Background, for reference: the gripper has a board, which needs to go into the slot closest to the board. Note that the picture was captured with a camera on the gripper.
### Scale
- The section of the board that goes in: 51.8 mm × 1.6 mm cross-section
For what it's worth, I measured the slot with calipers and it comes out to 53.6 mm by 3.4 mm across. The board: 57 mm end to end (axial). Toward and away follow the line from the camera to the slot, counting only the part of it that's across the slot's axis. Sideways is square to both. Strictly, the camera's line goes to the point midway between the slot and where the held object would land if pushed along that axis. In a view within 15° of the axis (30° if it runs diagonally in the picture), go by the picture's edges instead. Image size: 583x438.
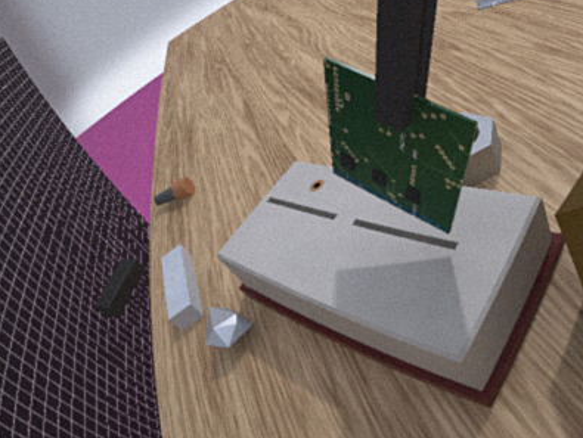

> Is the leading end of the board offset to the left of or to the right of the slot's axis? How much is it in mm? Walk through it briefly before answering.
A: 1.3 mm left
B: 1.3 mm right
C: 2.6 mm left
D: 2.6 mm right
Bottom at [389, 201], slot at [400, 233]
Gap along the axis ≈ 18.8 mm
Pushed straight in, it lands at [407, 232]
Its miss has a component of 6.3 px right
Scale that way ≈ 2.45 px/mm
Offset = 6.3 / 2.45 = 2.6 mm
=> D
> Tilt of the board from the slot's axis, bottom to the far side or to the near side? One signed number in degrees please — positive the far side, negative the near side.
20
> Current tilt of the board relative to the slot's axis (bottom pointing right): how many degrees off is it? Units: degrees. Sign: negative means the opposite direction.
-18
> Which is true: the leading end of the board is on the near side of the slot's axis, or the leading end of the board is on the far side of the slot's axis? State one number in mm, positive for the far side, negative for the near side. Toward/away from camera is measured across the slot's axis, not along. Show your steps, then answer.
Bottom at [389, 201], slot at [400, 233]
Gap along the axis ≈ 18.8 mm
Pushed straight in, it lands at [407, 232]
Its miss has a component of 3.1 px to the near side
Scale that way ≈ 1.69 px/mm
Offset = 3.1 / 1.69 = 1.8 mm
=> -1.8
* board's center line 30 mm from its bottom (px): [392, 149]
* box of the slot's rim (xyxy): [351, 218, 458, 249]
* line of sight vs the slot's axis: 47°
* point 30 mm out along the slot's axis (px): [370, 182]
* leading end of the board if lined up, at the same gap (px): [382, 202]
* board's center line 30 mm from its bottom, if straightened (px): [355, 143]
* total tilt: 27°
